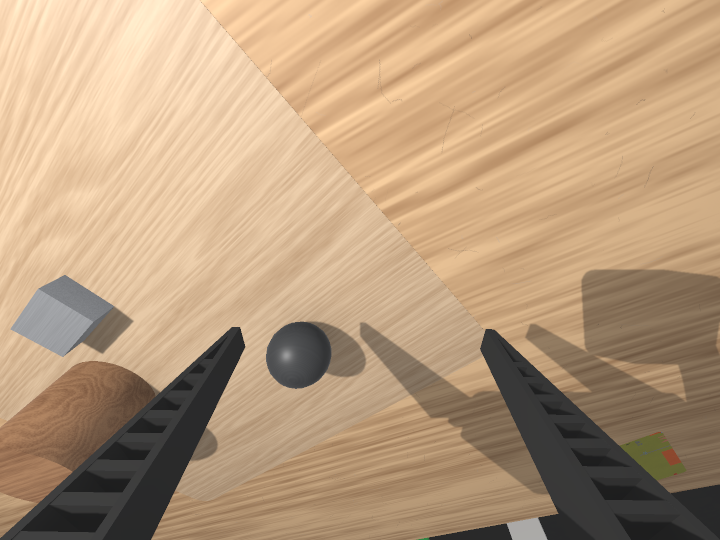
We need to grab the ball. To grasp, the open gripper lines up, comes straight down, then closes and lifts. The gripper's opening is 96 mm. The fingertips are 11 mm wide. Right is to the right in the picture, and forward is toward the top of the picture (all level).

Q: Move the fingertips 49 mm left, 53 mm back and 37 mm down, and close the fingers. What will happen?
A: It's held firmly, and lifts cleanly.

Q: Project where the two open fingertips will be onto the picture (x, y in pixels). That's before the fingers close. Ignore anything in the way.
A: (205, 360) and (360, 361)

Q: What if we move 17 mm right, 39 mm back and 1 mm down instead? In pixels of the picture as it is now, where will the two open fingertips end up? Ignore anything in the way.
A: (297, 399) and (501, 401)

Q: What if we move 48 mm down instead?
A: (276, 277) and (449, 278)
